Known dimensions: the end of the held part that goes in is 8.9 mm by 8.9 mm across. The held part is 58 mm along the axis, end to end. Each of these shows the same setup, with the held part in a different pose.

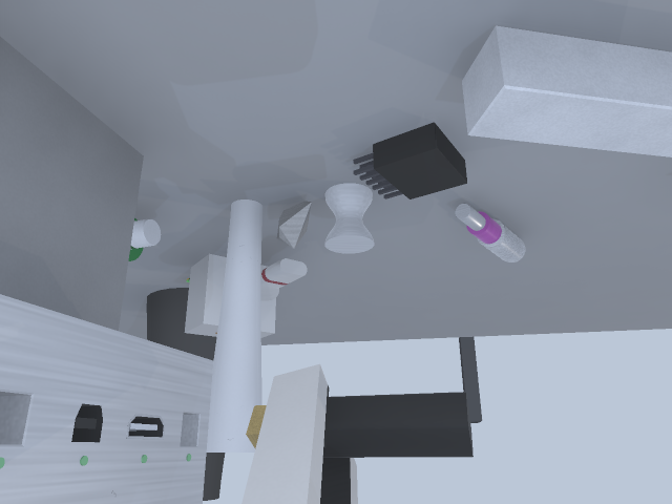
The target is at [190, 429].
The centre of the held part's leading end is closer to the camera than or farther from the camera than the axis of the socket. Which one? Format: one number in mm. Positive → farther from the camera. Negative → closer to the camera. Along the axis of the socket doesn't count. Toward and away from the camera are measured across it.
-4.0
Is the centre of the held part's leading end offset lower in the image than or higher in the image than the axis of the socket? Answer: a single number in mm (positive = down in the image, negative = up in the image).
0.2
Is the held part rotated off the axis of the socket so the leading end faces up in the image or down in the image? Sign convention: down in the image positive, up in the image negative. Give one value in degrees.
0

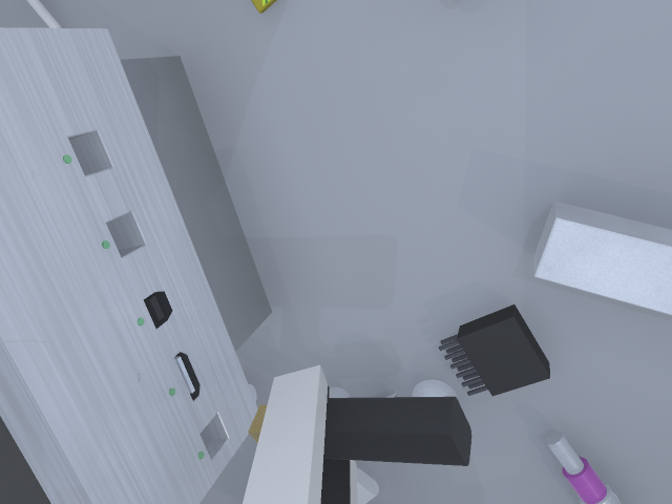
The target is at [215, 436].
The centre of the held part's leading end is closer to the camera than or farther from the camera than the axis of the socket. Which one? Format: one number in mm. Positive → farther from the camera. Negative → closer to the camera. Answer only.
2.7
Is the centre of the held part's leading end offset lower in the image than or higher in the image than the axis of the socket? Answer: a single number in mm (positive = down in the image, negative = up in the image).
-2.3
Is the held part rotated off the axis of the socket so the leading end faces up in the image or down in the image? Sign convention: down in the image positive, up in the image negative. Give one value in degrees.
-2

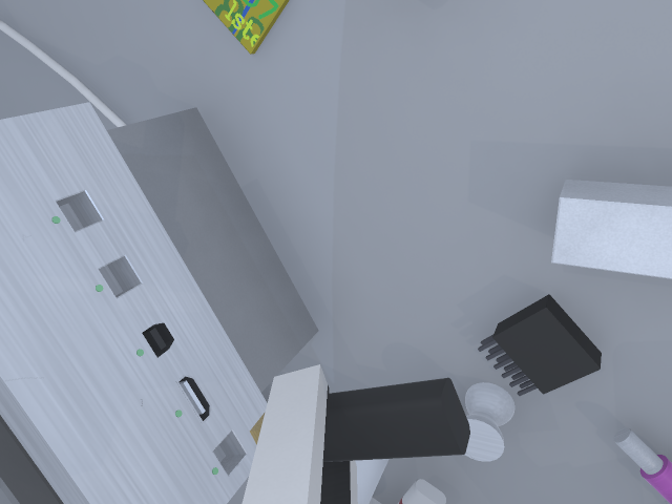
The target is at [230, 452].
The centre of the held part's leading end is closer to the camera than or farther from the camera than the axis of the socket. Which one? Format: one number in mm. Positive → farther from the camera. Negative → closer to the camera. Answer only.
-3.3
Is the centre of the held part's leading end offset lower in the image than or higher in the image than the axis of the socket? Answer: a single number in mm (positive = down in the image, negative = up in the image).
-4.4
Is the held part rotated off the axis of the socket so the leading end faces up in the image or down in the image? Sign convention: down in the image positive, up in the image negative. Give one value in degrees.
-1

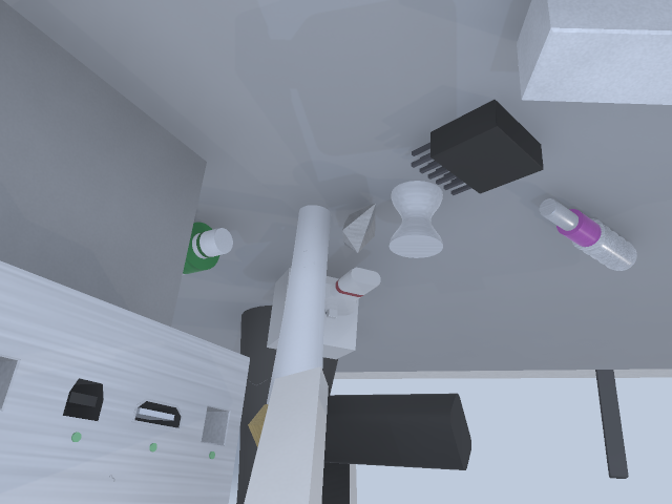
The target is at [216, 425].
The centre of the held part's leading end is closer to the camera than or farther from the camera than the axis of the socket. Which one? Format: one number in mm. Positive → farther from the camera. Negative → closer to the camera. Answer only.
8.1
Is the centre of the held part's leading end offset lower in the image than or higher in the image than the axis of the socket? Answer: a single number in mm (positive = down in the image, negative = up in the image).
0.1
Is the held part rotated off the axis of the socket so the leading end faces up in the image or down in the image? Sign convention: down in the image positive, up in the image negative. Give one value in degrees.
0

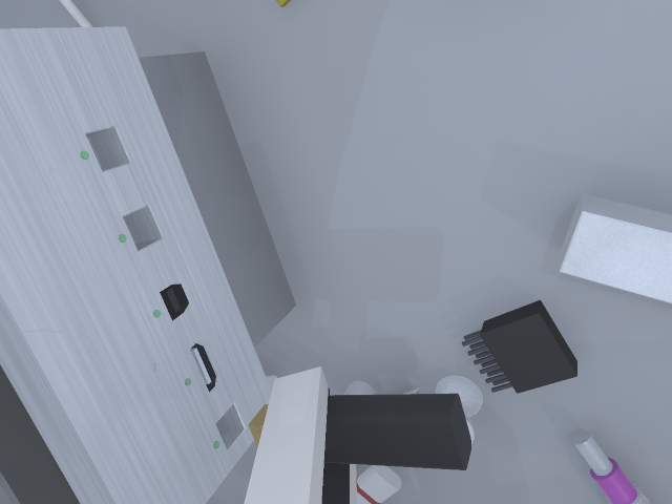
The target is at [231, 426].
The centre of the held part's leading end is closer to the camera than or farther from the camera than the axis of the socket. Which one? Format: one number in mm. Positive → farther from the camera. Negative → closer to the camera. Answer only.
0.0
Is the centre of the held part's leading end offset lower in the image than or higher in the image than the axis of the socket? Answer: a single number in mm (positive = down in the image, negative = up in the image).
0.0
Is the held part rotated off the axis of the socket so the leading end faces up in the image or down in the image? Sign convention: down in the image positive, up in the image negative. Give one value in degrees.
0

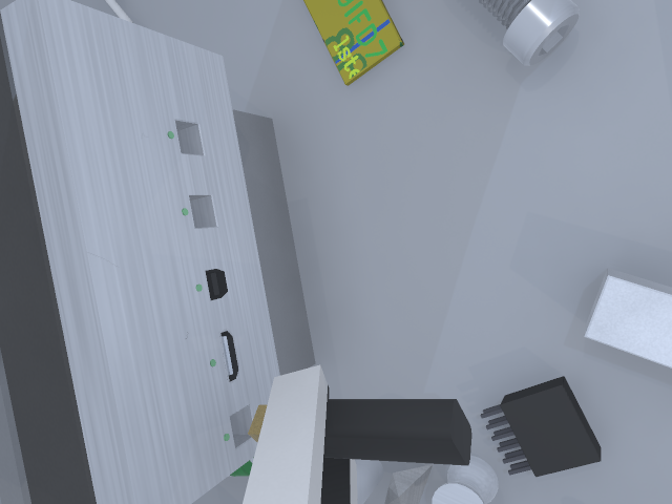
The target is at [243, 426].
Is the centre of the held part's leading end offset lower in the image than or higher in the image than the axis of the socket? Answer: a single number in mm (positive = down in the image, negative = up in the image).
0.1
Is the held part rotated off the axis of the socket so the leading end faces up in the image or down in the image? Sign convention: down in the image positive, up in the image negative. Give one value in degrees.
0
